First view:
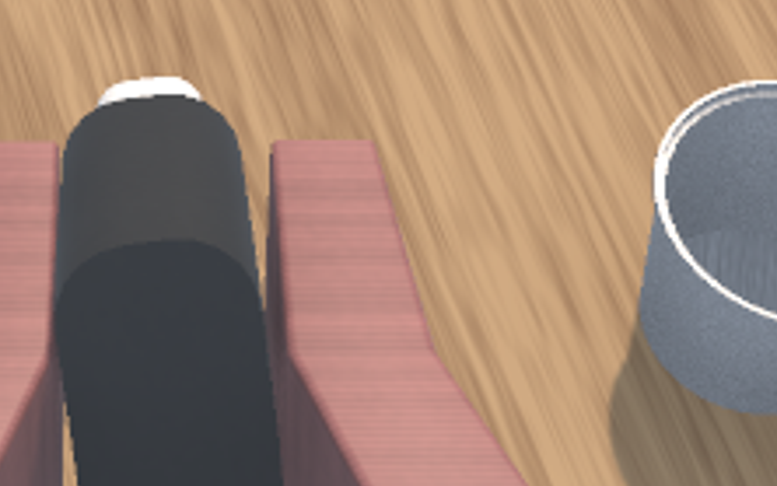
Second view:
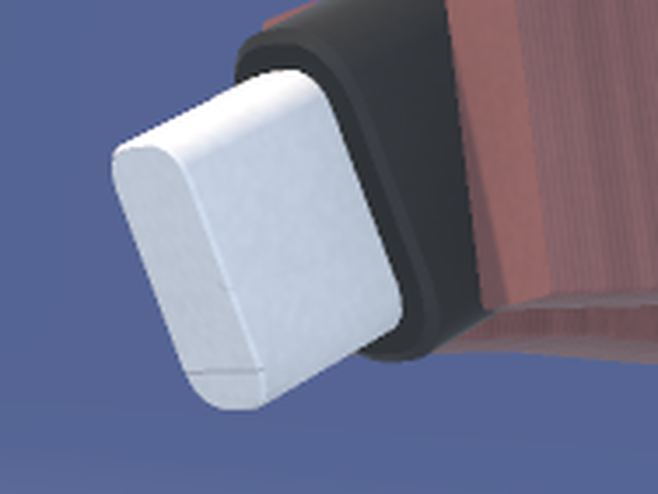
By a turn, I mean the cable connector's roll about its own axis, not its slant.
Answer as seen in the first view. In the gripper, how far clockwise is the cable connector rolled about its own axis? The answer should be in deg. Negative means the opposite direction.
-7

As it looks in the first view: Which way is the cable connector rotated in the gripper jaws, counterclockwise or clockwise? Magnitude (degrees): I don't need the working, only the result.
7° counterclockwise

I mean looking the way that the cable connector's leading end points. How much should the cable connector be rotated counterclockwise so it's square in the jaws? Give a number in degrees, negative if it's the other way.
-7
